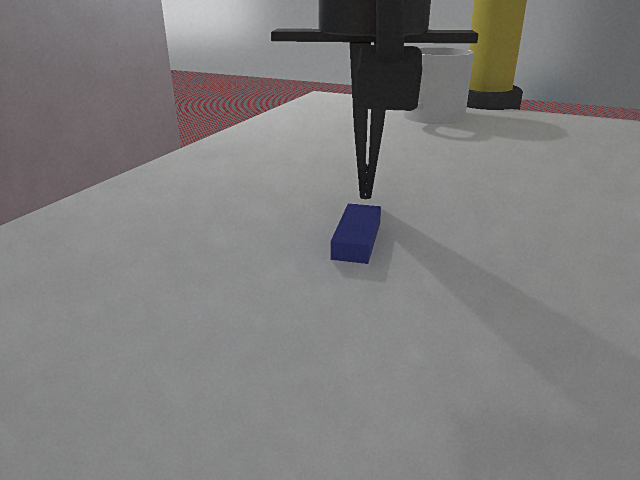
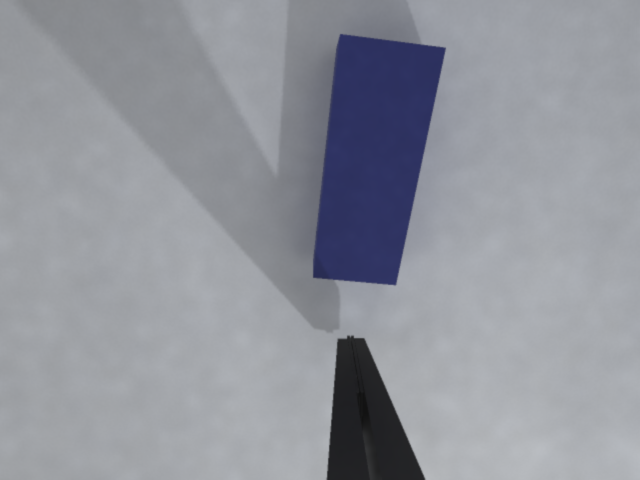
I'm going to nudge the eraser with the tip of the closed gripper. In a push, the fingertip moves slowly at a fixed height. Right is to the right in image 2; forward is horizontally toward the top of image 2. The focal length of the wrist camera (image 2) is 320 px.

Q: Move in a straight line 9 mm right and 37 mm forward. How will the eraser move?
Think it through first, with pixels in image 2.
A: The push goes from (349, 353) to (386, 246).
In image 2, it goes mostly up.
The center of mass is at (367, 172).
The push's line passes right of the center of mass.
Pushing up, right of the center of mass, turns it counterclockwise.
Answer: It slides, and turns counterclockwise by about 10° (seen from above).

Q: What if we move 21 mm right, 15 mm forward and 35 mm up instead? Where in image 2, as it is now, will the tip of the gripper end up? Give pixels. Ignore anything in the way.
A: (474, 407)

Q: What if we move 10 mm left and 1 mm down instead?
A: (318, 351)
